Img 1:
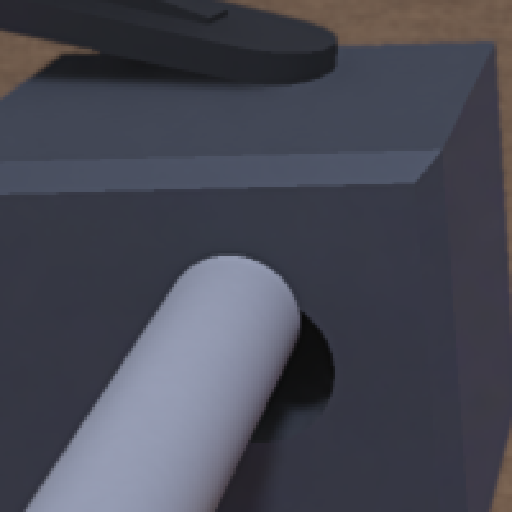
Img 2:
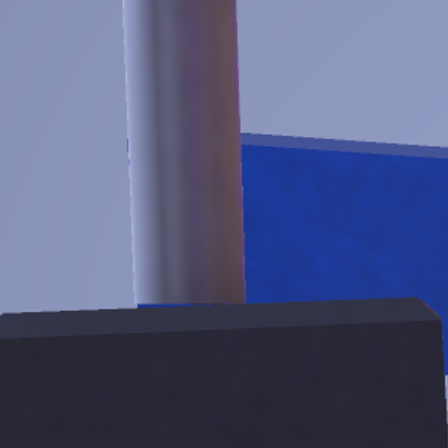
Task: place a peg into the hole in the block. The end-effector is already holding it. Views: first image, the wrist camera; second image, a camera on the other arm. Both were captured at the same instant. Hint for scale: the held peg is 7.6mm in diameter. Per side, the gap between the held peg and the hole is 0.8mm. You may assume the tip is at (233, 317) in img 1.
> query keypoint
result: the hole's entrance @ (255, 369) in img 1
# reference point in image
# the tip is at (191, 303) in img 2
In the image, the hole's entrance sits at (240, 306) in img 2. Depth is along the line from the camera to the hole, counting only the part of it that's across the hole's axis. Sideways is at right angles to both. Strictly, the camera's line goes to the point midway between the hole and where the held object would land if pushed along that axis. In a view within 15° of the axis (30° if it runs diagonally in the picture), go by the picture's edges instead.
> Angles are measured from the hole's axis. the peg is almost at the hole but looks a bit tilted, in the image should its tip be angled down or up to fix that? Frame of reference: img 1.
its tip should be angled down.

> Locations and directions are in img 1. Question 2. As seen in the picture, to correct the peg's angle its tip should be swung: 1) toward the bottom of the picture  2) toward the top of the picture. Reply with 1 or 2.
1

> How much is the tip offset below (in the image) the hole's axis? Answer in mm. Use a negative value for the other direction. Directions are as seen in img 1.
-3

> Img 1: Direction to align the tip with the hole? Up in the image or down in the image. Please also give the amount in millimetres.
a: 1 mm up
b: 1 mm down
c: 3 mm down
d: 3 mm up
c
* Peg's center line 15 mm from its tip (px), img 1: (173, 424)
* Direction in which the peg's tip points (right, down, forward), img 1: [0.00, -0.36, 0.93]
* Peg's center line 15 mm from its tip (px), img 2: (183, 95)
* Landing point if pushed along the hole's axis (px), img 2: (191, 308)
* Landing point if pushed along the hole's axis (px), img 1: (234, 315)
